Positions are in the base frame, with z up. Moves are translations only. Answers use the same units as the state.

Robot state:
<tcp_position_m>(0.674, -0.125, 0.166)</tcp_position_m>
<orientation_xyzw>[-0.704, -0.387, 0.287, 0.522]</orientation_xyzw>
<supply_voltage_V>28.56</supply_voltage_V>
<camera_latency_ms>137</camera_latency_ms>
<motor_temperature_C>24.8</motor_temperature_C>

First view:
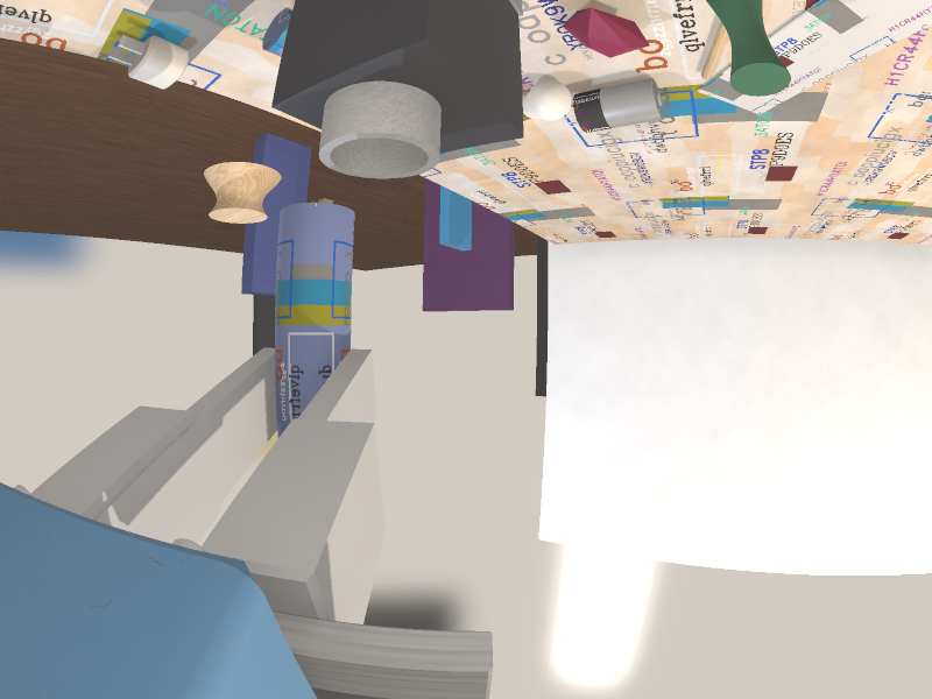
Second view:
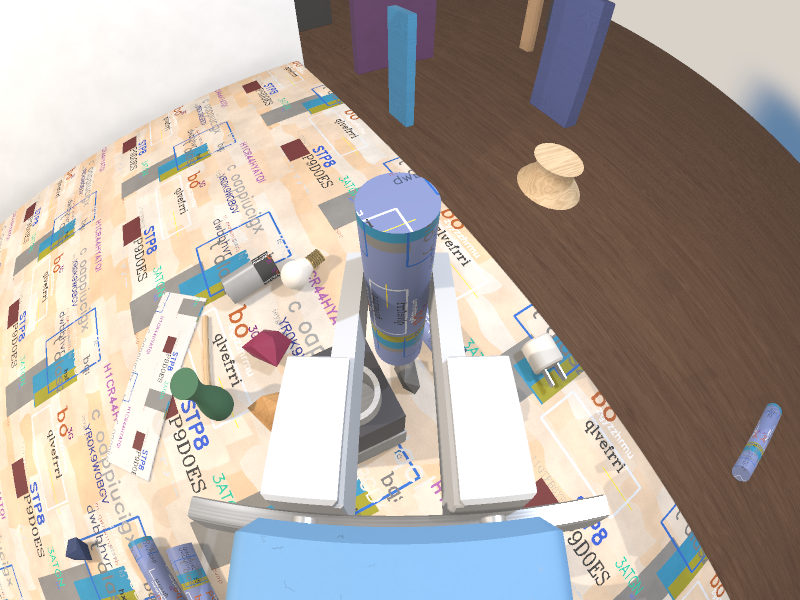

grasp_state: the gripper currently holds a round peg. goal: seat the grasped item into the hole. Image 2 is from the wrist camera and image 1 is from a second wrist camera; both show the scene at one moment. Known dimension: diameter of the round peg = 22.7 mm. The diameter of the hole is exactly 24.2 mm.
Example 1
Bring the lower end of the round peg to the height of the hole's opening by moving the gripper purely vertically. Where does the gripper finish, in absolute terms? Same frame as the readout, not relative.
(0.674, -0.125, 0.159)
